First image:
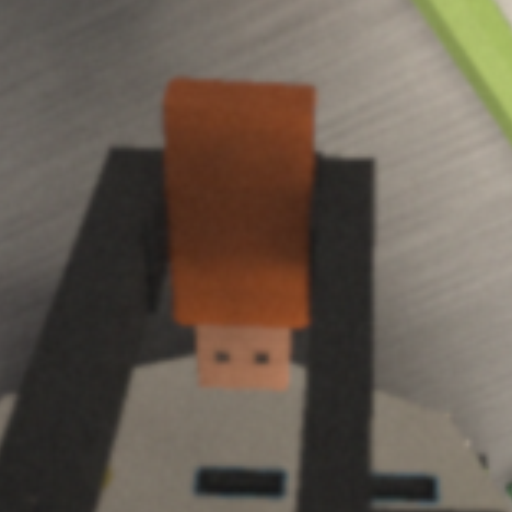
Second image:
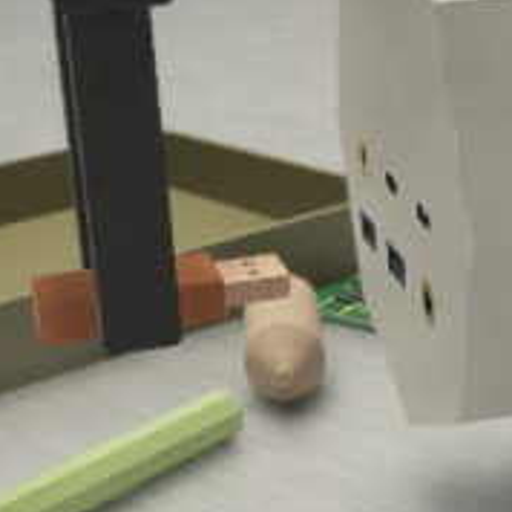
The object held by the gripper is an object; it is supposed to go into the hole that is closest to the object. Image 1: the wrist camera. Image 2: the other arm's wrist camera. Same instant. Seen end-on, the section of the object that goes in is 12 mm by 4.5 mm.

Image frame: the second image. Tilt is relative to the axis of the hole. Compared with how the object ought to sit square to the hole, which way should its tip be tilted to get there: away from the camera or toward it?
Toward it
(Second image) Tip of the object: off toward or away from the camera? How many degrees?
Away, 2°
